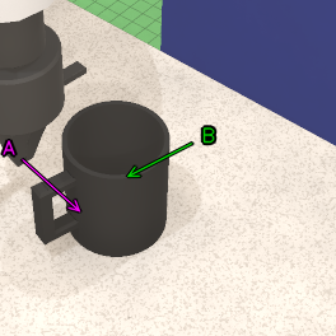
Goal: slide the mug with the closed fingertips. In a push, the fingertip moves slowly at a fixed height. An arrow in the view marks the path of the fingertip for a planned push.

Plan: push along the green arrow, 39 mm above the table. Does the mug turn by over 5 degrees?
No
